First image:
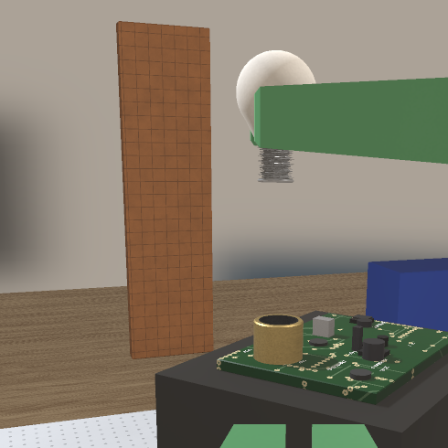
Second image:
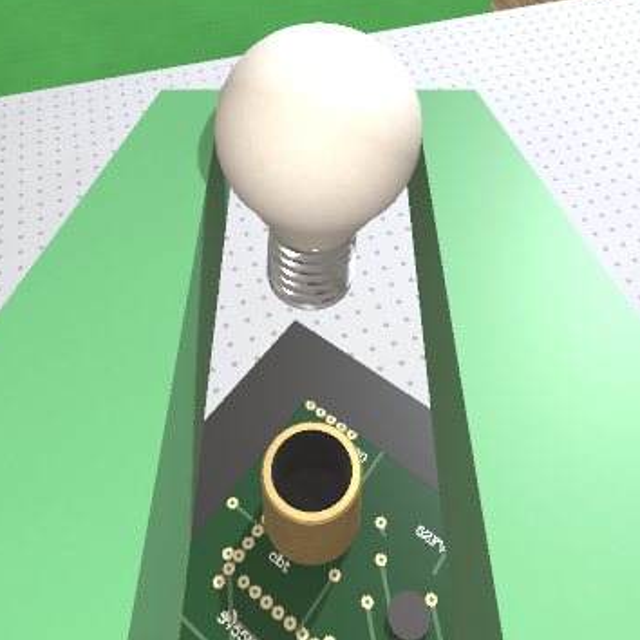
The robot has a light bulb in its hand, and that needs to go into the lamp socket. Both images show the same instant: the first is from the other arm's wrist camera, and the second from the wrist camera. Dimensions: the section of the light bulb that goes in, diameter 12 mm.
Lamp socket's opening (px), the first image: x=278, y=319
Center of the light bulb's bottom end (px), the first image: x=275, y=182
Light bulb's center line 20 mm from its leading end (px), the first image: x=276, y=116
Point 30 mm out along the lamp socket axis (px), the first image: x=279, y=229
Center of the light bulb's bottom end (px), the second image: x=310, y=275
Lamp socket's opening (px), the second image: x=311, y=469
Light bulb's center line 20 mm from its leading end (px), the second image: x=316, y=168
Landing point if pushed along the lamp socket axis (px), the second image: x=312, y=459
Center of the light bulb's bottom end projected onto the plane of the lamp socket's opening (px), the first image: x=274, y=319
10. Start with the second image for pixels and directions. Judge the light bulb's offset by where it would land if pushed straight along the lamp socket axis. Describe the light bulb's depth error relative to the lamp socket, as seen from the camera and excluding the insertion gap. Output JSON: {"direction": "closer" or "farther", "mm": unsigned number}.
{"direction": "farther", "mm": 1.5}
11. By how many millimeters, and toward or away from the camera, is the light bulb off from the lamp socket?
1.5 mm away from the camera.
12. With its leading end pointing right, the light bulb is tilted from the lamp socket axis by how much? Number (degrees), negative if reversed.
-3
